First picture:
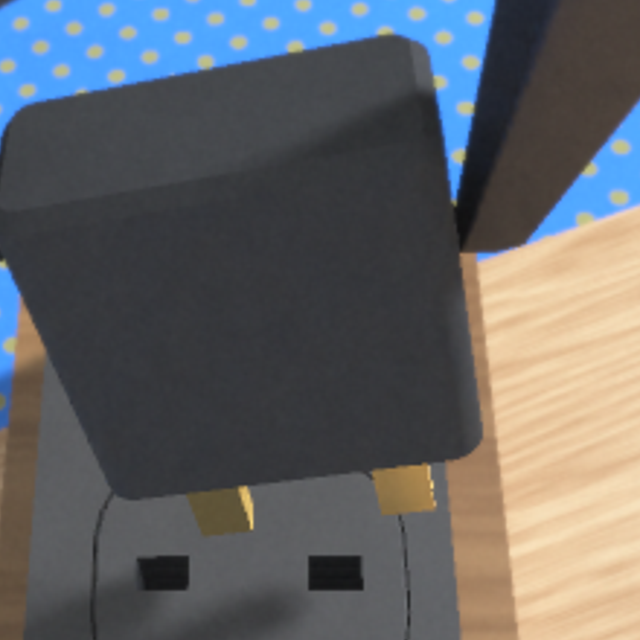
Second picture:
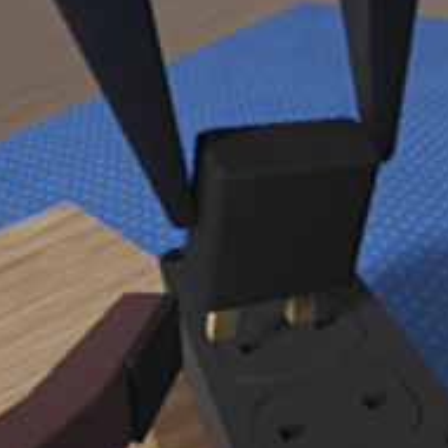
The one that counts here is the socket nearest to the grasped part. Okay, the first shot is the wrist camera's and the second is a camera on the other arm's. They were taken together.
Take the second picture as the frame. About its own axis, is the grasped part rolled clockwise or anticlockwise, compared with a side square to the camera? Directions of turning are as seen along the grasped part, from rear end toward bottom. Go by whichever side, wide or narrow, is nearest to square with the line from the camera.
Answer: anticlockwise
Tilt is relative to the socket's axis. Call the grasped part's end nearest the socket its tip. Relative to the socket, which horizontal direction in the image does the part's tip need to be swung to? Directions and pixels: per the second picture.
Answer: Right
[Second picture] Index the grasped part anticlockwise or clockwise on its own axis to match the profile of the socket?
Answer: clockwise
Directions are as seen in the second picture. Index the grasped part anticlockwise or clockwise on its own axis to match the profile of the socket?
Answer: clockwise
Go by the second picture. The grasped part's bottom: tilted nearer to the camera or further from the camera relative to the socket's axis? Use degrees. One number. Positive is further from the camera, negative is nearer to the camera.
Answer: +11.6
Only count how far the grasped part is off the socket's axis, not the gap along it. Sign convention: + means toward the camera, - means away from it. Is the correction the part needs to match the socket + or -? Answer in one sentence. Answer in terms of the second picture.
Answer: The correction is -.
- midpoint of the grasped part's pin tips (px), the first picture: [316, 512]
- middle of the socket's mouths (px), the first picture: [248, 572]
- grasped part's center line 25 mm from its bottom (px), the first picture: [278, 379]
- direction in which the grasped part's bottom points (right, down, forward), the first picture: [0.26, 0.68, 0.69]
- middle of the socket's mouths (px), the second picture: [290, 334]
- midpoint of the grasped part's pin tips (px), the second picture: [260, 326]
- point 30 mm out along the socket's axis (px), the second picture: [277, 243]
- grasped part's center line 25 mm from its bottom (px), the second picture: [272, 257]
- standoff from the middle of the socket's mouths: 9.1 mm
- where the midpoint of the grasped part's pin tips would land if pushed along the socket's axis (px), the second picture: [265, 353]
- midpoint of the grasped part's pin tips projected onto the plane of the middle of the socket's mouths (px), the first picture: [315, 539]
